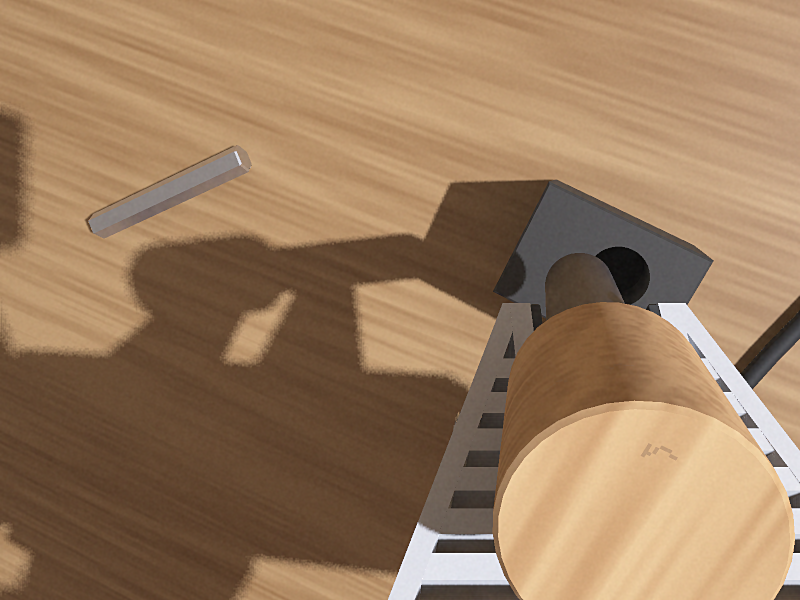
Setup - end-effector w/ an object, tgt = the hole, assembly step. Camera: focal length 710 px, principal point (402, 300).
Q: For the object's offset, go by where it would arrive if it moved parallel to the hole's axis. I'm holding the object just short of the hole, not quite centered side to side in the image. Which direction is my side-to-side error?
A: Leftward.
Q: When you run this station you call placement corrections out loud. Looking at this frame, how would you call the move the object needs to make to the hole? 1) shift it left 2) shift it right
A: 2
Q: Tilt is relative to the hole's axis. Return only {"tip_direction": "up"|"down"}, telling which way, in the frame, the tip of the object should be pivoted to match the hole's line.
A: {"tip_direction": "down"}
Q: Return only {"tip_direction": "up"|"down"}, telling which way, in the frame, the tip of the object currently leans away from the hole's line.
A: {"tip_direction": "up"}
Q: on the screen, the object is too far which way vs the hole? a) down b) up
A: b
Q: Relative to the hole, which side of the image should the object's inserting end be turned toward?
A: Right
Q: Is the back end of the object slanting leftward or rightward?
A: It slants rightward.
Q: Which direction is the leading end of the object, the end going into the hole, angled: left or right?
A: left
